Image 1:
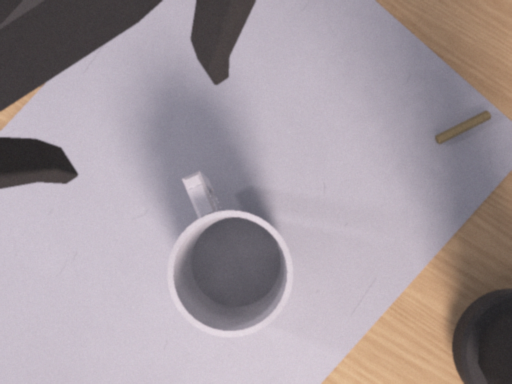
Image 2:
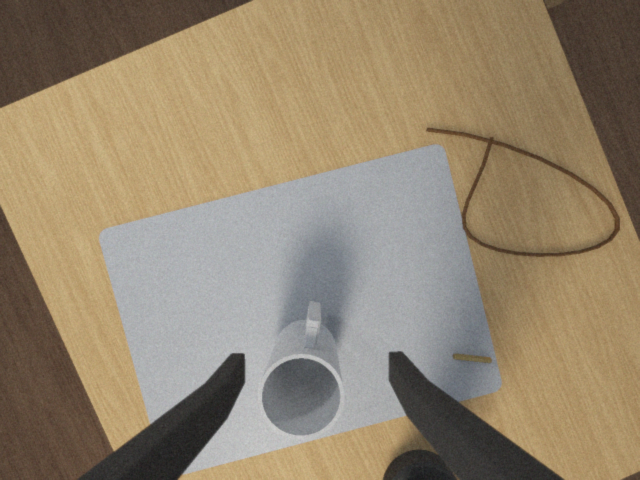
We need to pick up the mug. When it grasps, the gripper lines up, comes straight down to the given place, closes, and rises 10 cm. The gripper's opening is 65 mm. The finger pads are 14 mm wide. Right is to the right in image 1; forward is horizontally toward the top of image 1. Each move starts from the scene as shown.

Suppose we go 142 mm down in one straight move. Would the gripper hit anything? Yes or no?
No

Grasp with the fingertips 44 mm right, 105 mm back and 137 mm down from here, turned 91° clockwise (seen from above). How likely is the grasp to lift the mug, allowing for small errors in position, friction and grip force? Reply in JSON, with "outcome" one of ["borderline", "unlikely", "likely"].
{"outcome": "likely"}

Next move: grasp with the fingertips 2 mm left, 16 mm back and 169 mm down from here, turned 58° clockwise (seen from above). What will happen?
A finger hits the mug on the way in.

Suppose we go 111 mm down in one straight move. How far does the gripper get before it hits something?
All the way

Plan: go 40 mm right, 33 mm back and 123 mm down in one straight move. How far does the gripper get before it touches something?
About 118 mm

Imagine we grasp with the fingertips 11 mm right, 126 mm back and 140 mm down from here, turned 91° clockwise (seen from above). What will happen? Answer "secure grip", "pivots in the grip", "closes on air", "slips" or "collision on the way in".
closes on air
